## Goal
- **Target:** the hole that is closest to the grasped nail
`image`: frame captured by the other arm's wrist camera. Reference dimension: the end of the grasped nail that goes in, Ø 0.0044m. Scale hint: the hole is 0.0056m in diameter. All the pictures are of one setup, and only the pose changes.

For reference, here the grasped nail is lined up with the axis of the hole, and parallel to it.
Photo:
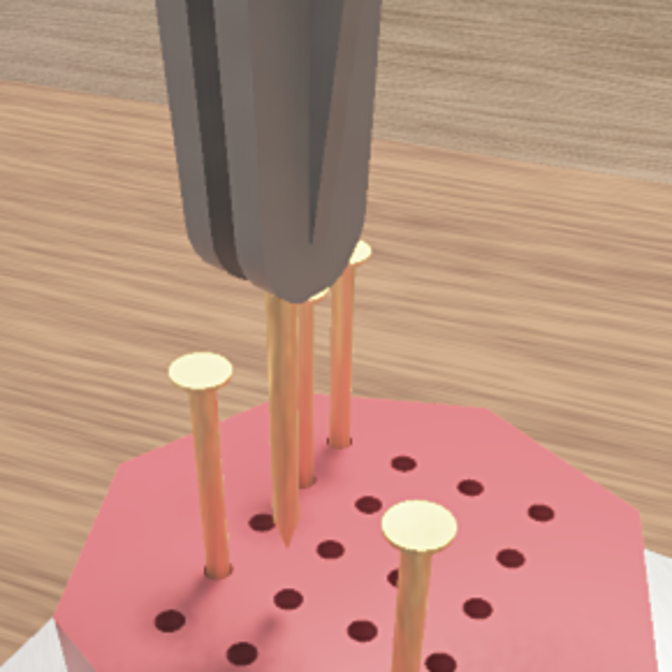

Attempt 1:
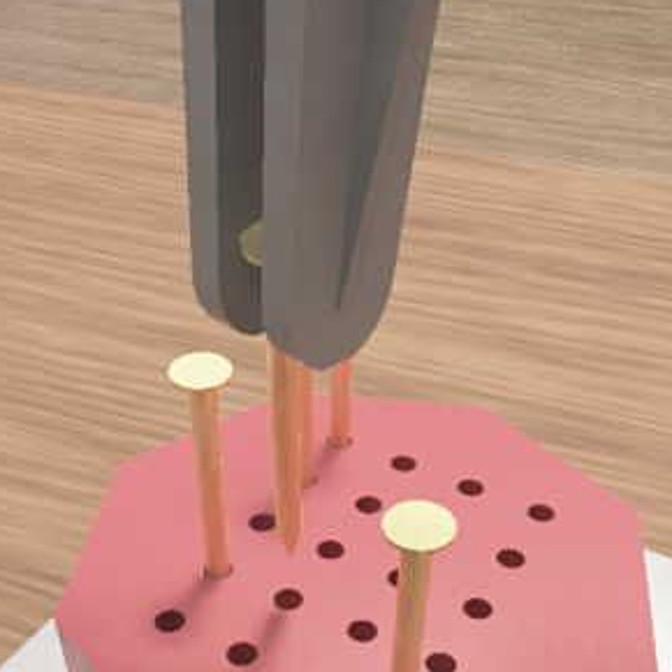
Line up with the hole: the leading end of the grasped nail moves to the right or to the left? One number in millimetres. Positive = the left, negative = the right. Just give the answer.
0.5
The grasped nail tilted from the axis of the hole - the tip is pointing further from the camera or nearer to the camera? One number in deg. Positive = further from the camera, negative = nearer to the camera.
11
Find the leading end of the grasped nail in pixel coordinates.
[289, 554]
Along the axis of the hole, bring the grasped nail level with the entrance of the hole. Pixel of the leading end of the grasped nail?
[290, 594]
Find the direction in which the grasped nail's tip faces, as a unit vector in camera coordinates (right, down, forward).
[-0.01, 0.56, 0.83]

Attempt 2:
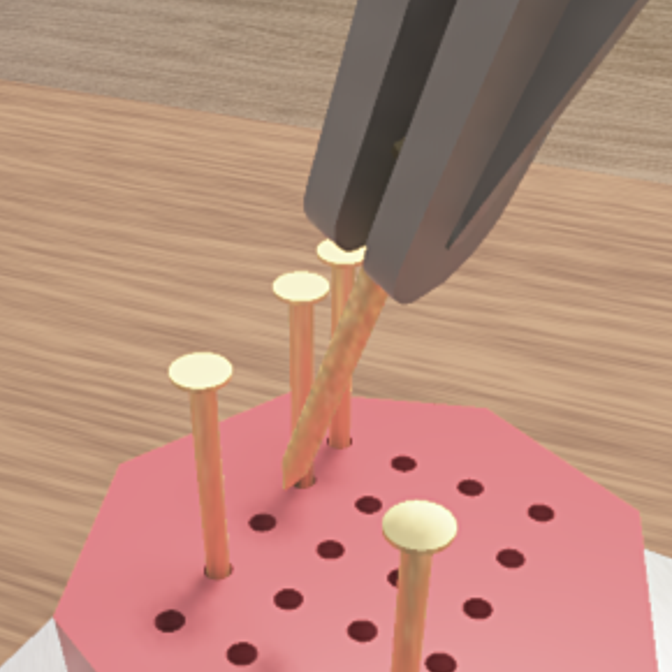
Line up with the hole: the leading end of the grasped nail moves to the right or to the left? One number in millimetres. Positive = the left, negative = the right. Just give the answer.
-0.1
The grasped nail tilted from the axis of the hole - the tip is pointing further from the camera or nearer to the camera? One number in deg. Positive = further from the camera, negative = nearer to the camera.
16
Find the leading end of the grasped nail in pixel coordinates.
[285, 488]
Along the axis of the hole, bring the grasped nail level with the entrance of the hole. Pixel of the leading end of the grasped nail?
[288, 614]
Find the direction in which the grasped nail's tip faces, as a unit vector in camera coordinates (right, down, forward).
[-0.27, 0.47, 0.84]

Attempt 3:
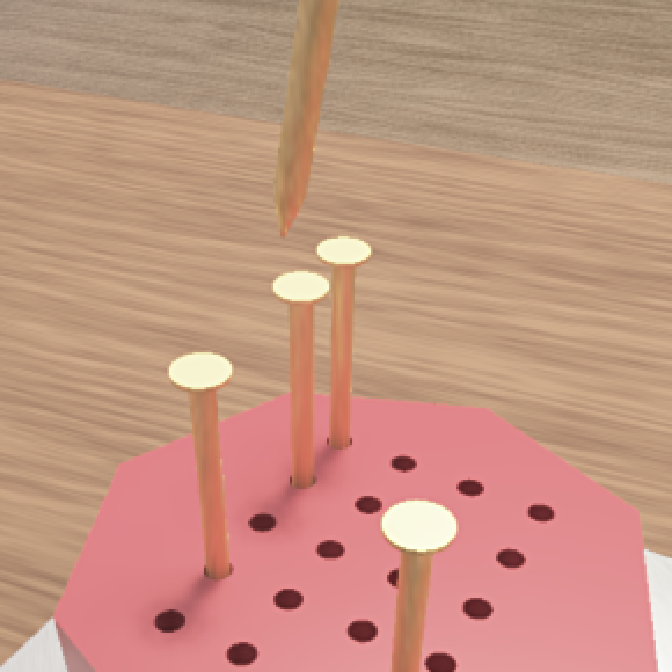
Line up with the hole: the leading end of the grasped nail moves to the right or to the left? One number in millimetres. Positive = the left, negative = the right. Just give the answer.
0.5
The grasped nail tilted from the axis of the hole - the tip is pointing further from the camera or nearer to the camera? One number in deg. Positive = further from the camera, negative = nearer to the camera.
8
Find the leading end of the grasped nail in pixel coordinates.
[283, 235]
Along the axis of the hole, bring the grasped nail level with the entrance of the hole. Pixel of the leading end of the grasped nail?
[291, 599]
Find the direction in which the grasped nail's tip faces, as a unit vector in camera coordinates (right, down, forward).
[-0.17, 0.59, 0.79]
